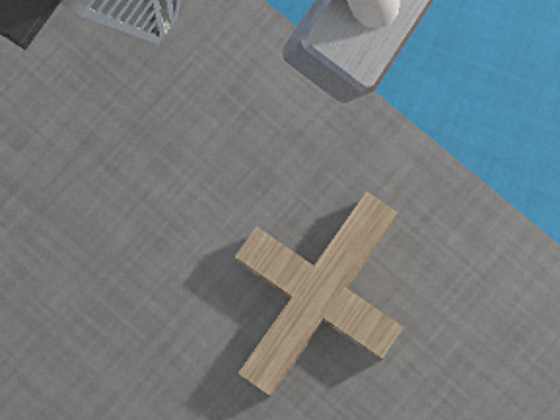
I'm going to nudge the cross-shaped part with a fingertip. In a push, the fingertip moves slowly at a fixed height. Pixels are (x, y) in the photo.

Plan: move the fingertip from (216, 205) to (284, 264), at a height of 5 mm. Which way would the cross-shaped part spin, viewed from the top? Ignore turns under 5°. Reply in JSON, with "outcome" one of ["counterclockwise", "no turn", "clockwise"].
{"outcome": "no turn"}
